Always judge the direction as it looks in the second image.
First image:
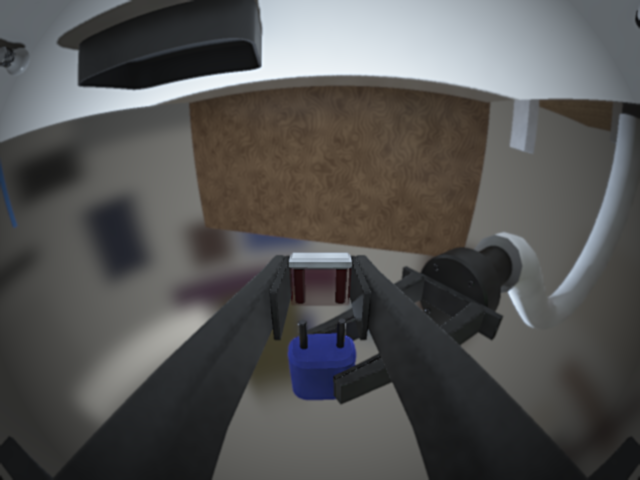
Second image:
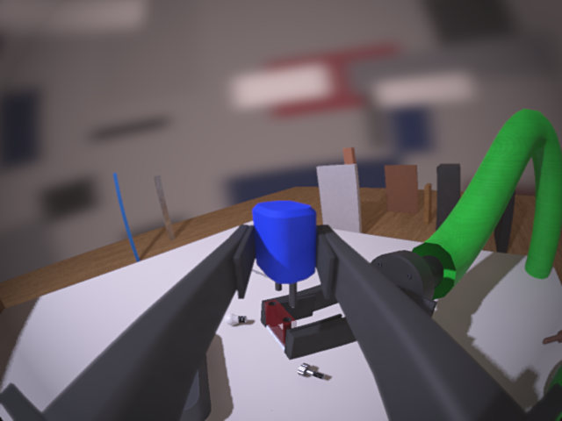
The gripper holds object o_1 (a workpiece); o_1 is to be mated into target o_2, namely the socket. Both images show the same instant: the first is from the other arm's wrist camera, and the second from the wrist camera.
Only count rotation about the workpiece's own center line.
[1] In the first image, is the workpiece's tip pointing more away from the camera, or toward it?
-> toward
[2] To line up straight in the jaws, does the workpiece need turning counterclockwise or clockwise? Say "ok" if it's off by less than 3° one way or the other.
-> clockwise
